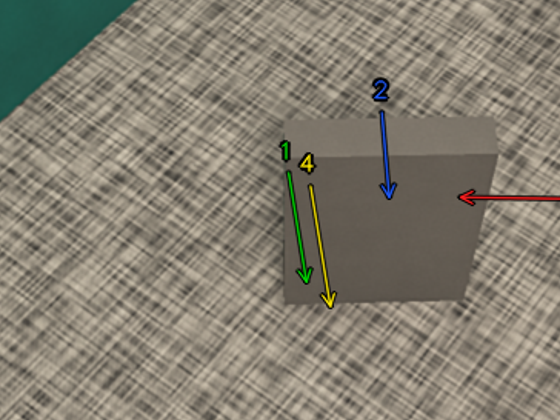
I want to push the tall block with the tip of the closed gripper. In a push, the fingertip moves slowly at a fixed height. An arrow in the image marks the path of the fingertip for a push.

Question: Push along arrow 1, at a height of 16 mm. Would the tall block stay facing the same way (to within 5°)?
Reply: No.
